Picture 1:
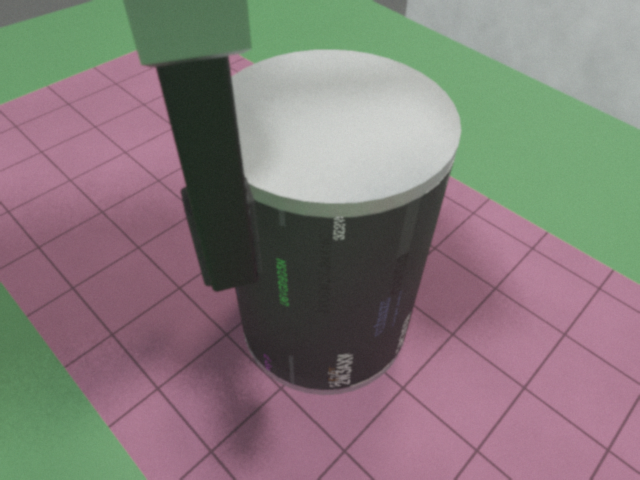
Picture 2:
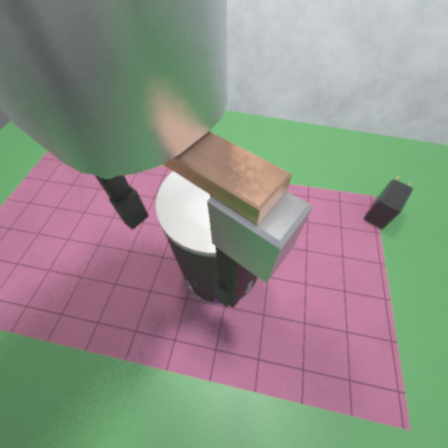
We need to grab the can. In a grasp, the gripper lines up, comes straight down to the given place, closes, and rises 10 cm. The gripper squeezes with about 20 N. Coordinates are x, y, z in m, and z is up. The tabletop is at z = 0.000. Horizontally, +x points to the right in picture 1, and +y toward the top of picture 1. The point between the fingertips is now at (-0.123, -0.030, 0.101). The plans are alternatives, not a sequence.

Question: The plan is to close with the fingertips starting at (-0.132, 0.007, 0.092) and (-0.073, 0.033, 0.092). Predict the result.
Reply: It slips out as the fingers close.

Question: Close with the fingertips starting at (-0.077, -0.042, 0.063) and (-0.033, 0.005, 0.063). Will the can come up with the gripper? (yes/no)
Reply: no

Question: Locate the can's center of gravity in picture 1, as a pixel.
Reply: (327, 238)
